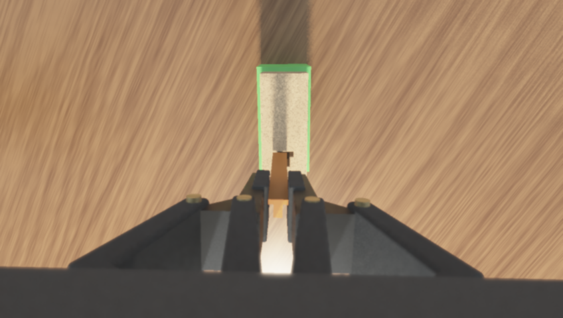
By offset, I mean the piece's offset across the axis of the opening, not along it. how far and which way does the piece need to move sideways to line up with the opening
3.4 mm right
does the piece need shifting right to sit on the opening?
yes
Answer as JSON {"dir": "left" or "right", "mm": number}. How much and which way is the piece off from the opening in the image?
{"dir": "left", "mm": 3.4}
